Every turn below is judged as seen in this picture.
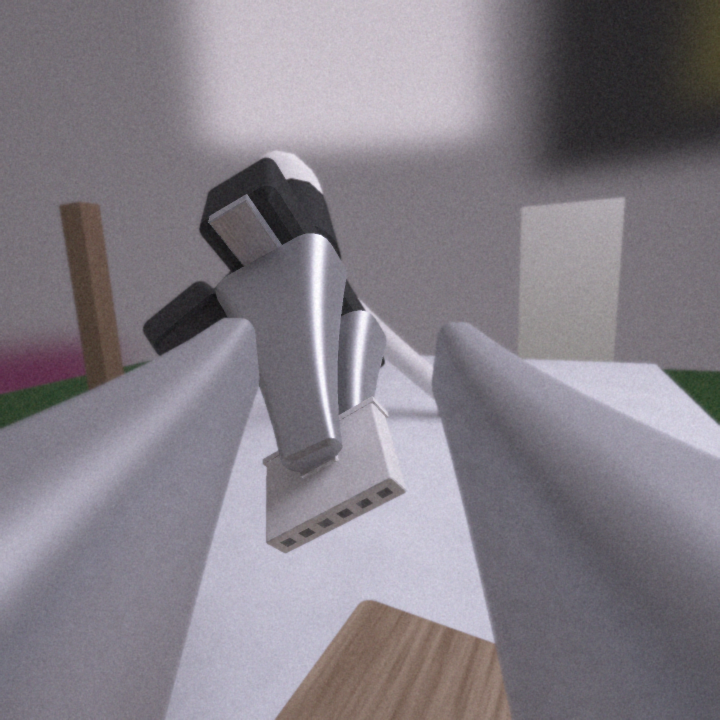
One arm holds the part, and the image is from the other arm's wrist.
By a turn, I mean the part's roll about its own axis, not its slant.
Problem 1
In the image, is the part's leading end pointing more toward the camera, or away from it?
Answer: toward

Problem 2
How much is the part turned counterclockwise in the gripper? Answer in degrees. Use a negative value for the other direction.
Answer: 6

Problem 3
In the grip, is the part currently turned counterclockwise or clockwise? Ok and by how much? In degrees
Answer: counterclockwise, 6 degrees
